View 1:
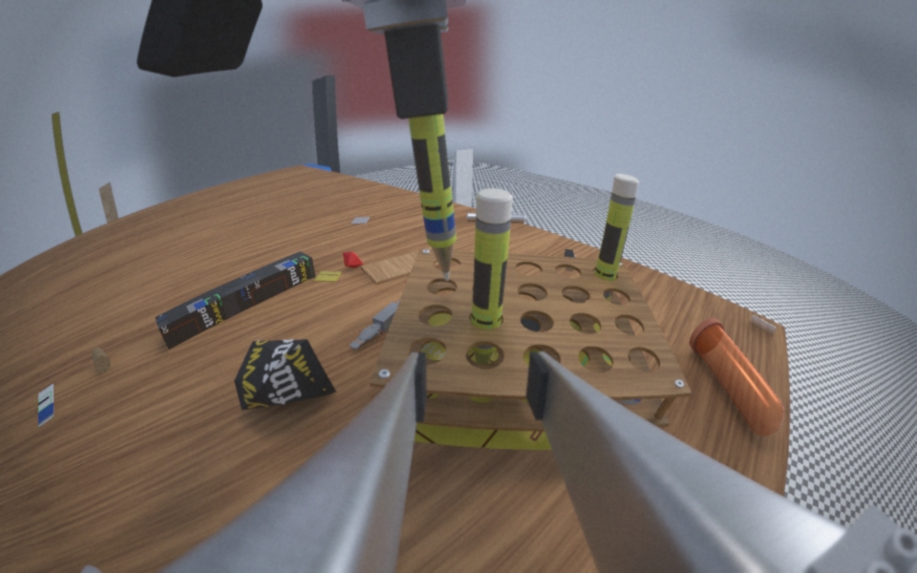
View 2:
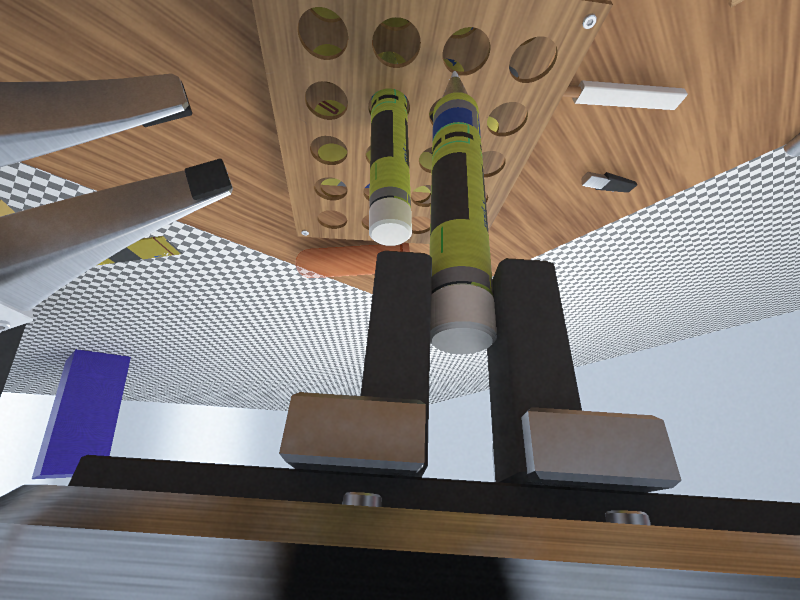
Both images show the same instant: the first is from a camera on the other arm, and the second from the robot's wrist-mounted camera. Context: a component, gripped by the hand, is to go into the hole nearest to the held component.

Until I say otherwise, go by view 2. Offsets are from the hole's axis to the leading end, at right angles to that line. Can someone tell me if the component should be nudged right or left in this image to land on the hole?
It should be nudged right.
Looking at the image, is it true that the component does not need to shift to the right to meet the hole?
No
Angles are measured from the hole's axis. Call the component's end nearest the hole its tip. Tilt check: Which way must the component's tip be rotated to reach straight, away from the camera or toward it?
The tip must be rotated 7° toward the camera.
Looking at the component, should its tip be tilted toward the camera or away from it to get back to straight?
toward
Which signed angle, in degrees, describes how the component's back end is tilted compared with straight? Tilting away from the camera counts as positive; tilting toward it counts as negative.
-7°
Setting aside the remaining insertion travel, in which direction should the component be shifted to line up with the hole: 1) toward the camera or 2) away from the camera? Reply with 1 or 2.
1
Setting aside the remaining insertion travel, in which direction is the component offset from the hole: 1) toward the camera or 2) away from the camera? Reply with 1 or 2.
2
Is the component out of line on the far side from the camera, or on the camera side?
On the far side from the camera, 1.6 mm.
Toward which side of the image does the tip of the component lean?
Right
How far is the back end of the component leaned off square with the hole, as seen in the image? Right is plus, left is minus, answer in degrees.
-3°
